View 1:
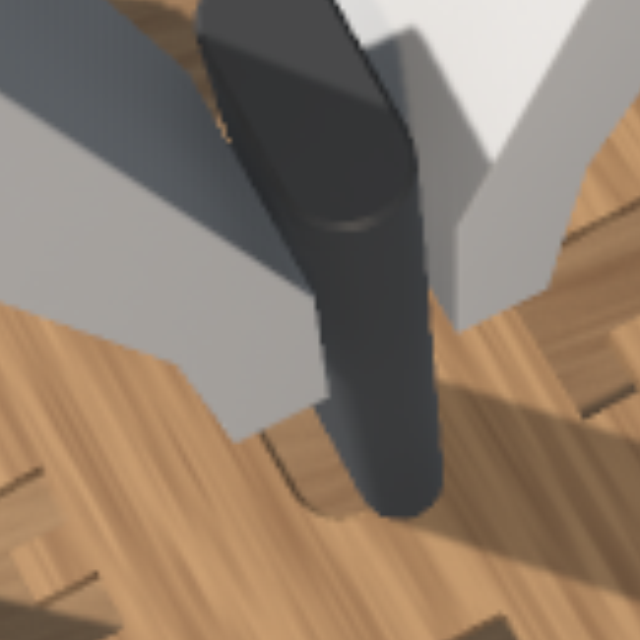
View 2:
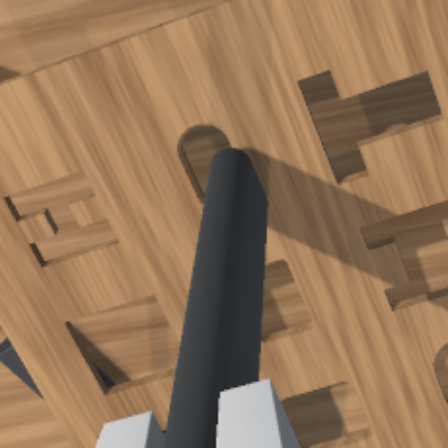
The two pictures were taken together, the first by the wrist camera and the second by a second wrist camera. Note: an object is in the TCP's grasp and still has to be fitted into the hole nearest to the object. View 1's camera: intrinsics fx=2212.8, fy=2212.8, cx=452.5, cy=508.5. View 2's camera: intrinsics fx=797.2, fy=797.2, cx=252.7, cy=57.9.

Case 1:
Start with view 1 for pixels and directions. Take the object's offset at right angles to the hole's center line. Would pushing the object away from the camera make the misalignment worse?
No
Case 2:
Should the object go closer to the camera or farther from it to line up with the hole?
Farther
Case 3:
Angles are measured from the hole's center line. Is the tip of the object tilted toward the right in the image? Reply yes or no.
yes
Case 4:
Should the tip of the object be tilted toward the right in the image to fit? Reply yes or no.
no
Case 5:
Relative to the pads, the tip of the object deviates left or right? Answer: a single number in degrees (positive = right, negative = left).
4.1
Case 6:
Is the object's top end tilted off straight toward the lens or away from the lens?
Toward the lens, 7.2 degrees.
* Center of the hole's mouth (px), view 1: [319, 422]
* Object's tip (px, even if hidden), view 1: [376, 434]
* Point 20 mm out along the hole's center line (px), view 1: [305, 335]
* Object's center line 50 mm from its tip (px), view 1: [341, 266]
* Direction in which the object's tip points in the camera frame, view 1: [0.01, 0.19, 0.98]
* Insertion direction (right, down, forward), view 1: [0.00, 0.32, 0.95]
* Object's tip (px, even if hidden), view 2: [240, 182]
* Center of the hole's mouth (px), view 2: [214, 169]
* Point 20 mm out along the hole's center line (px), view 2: [207, 225]
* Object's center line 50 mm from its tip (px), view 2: [216, 403]
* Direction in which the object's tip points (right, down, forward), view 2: [0.05, -0.46, 0.89]
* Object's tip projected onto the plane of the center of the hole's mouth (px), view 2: [240, 179]
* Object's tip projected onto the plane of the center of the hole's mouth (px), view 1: [376, 438]
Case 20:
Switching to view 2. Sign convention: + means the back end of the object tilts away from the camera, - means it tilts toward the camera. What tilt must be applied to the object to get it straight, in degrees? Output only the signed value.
-7.3
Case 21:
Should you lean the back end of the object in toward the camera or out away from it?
toward
